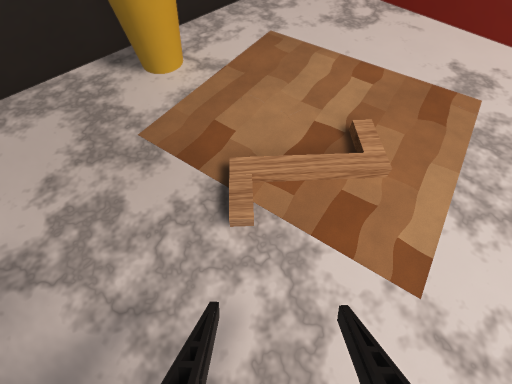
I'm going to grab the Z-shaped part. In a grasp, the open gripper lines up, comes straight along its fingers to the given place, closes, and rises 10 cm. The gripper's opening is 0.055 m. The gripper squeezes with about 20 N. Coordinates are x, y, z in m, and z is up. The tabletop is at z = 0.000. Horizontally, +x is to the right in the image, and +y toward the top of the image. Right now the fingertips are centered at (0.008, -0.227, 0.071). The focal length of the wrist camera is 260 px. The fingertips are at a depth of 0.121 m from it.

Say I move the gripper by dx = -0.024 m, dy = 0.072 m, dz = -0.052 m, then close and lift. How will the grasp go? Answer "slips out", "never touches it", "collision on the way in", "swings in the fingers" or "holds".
never touches it

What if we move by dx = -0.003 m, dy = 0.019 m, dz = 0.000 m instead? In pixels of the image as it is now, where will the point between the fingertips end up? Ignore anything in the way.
(270, 270)

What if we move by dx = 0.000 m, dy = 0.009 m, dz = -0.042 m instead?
(273, 306)
